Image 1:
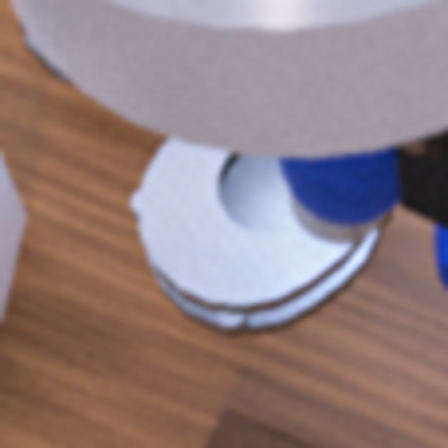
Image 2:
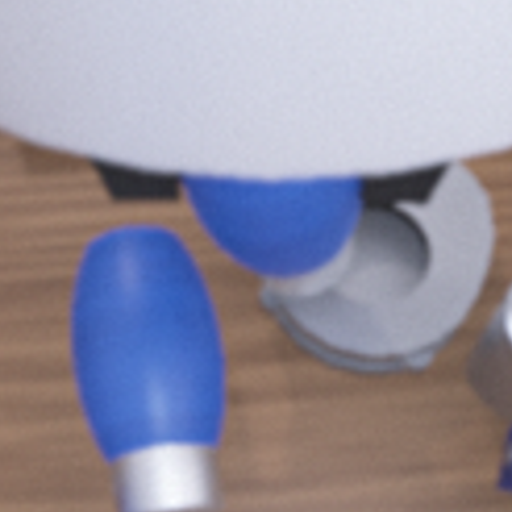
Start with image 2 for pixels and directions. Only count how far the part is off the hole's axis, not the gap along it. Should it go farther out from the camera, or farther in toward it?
Farther out from the camera, 3.4 mm.
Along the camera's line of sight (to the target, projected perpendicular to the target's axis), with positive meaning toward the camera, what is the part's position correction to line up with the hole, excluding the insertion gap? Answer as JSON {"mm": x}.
{"mm": -3.4}
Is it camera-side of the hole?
Yes.
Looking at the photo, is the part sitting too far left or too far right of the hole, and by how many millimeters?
Too far left, 11.5 mm
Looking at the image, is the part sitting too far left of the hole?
Yes
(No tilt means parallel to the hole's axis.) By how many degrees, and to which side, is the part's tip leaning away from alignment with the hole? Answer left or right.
10 degrees, right
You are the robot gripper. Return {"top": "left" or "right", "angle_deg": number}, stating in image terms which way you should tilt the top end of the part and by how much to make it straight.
{"top": "right", "angle_deg": 10}
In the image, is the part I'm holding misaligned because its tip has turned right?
Yes
